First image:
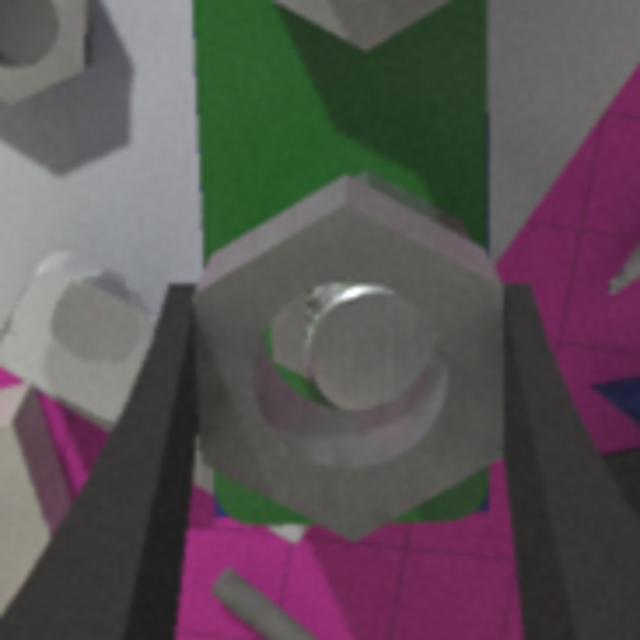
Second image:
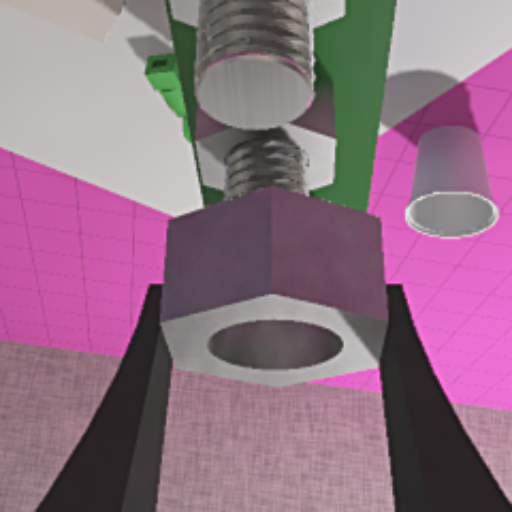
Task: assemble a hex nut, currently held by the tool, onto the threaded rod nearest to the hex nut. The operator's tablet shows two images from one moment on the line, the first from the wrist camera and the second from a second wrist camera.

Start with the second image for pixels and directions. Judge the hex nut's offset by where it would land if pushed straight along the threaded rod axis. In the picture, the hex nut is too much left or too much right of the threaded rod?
Too much right
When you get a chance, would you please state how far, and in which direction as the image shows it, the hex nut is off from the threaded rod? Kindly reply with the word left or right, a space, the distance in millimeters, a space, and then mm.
right 4.3 mm
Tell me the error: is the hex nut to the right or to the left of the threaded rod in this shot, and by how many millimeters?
To the right, 4.3 millimeters
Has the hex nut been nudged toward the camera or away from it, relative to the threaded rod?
Away from it
